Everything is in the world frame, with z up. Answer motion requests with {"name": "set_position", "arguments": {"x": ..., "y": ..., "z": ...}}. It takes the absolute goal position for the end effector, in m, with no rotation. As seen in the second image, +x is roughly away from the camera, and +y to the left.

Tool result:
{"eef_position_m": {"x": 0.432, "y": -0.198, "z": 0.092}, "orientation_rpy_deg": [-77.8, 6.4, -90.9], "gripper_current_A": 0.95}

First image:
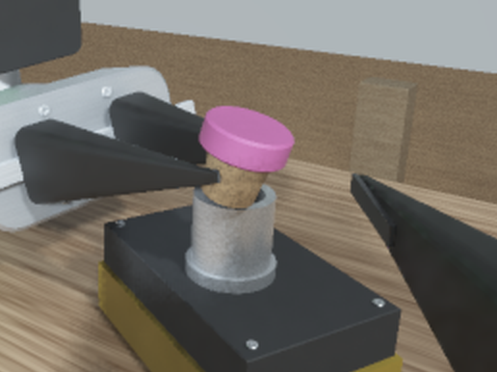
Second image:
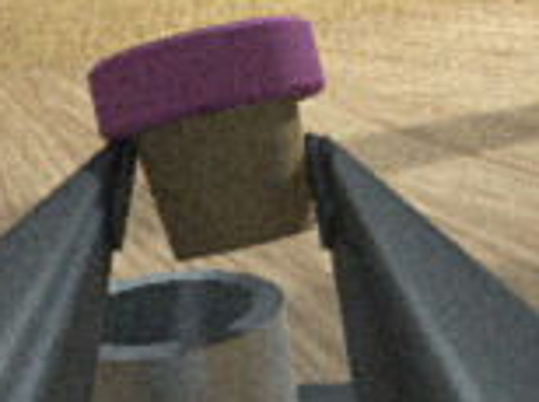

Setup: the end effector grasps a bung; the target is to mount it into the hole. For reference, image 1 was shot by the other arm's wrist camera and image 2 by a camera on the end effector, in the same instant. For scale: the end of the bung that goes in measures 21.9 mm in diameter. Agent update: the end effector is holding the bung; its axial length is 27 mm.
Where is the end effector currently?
{"x": 0.432, "y": -0.198, "z": 0.092}
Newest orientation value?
[-77.8, 6.4, -90.9]
